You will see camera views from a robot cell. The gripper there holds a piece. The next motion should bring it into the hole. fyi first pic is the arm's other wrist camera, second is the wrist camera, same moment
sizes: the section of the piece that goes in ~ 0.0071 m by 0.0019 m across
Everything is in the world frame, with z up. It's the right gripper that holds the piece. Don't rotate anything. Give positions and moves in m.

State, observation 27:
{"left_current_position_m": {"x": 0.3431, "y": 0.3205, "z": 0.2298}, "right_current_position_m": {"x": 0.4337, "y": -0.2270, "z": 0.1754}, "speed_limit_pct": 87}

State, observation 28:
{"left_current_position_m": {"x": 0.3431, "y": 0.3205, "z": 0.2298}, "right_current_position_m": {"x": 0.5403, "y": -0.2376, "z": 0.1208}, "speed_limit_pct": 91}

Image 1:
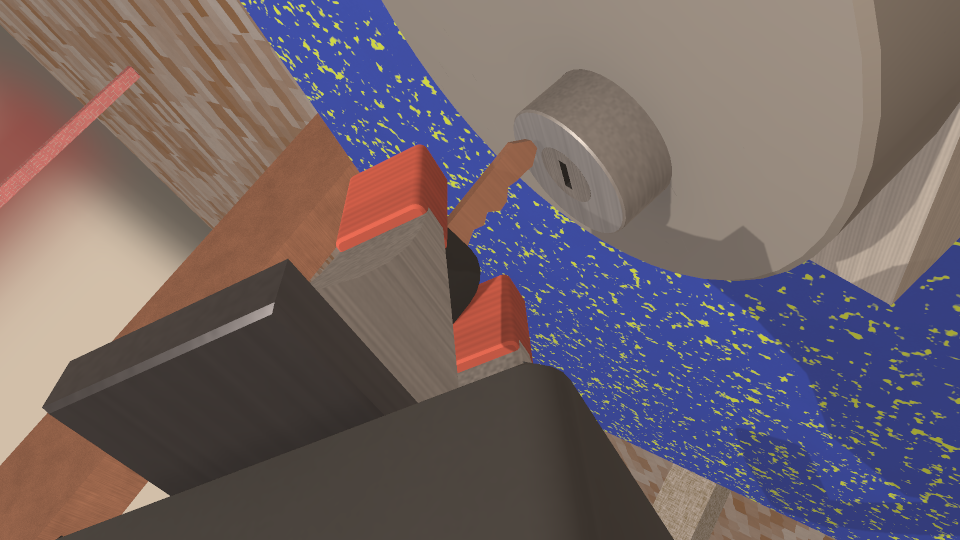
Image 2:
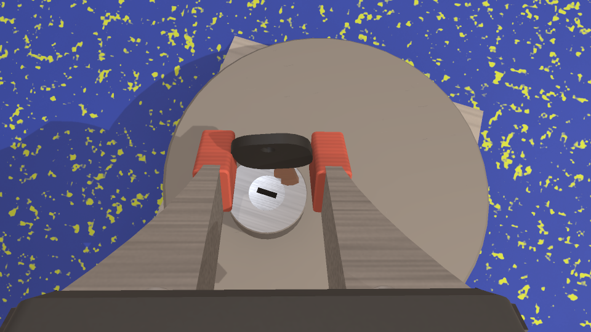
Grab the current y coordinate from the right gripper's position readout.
-0.2376
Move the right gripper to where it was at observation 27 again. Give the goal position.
{"x": 0.4337, "y": -0.2270, "z": 0.1754}
